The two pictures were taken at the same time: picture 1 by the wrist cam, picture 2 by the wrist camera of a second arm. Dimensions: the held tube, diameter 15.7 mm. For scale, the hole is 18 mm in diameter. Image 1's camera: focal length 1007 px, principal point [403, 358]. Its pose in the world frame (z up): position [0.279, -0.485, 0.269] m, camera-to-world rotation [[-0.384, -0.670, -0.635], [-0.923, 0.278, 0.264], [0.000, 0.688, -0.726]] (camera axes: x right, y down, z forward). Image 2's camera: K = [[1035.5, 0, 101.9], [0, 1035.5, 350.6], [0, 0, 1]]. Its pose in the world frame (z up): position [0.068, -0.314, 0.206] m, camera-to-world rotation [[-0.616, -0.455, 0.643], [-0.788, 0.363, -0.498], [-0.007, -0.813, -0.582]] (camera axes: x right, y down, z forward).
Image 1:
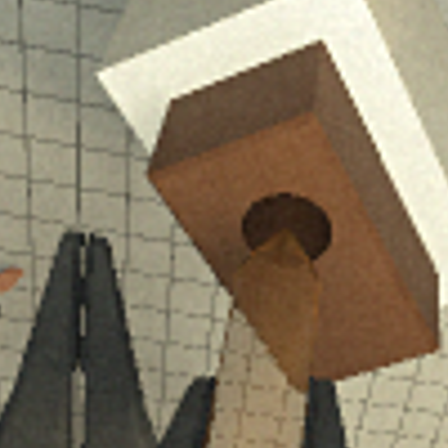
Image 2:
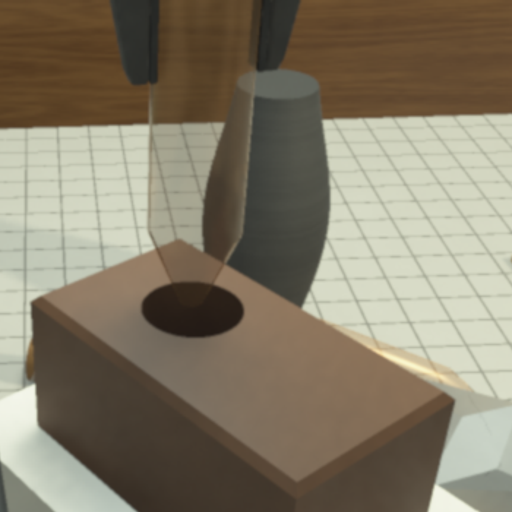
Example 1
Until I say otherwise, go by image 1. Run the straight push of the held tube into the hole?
Yes. It's lined up and straight, so push it straight in.
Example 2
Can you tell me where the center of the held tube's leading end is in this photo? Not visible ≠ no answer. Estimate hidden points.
[284, 237]
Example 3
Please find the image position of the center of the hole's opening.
[287, 231]
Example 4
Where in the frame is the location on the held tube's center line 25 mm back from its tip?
[272, 321]
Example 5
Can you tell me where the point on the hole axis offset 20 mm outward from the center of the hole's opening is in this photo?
[278, 295]
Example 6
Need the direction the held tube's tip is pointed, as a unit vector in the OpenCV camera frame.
[0.00, -0.69, 0.73]
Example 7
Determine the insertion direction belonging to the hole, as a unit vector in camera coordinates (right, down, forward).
[0.00, -0.69, 0.73]
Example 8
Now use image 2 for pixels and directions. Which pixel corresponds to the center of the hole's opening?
[192, 308]
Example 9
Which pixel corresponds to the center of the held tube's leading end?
[191, 300]
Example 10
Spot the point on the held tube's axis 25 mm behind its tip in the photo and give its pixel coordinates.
[197, 168]
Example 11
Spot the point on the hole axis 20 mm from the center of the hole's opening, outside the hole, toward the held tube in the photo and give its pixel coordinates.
[197, 205]
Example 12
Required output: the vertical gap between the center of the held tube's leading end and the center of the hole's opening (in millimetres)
2
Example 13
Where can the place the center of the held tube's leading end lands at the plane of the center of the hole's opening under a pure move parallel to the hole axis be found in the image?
[190, 309]
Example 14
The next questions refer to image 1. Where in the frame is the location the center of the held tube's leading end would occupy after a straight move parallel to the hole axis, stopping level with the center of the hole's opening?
[285, 232]
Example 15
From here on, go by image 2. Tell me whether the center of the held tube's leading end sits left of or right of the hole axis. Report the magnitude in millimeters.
0 mm
